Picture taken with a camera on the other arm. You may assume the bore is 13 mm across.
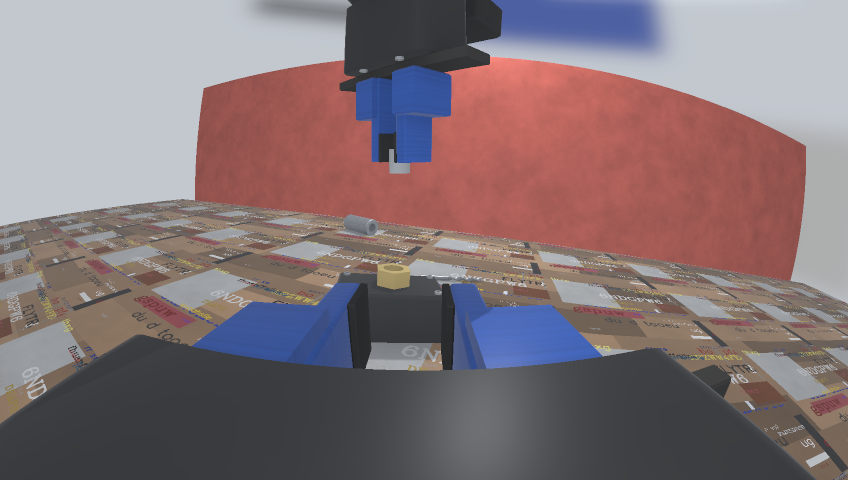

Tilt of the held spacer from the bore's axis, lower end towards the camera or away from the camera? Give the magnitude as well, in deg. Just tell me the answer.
Away, 5 degrees
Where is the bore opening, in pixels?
[393, 268]
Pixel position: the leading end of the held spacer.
[399, 172]
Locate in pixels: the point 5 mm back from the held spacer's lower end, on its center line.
[399, 164]
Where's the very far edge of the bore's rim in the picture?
[393, 265]
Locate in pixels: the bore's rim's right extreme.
[403, 268]
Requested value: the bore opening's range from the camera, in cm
20.2 cm
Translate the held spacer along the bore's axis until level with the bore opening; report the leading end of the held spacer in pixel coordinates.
[392, 268]
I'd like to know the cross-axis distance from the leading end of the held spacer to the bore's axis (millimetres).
1.1 mm
